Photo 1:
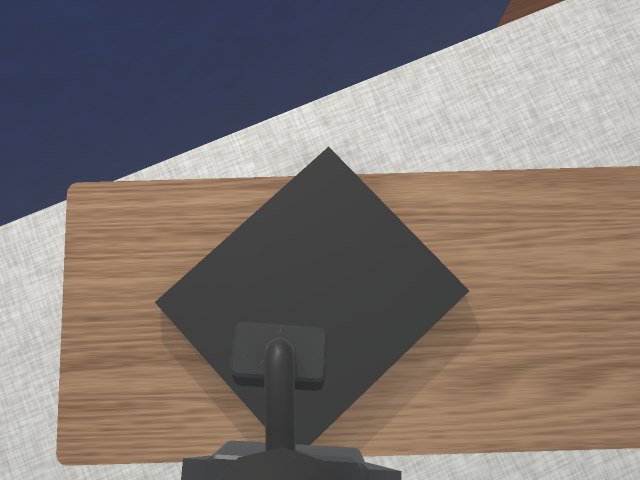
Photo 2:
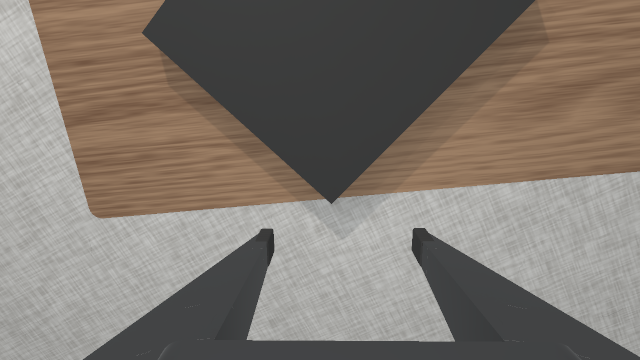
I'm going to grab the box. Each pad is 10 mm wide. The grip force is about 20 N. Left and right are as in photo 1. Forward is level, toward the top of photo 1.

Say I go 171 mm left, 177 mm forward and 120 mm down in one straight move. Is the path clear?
No.
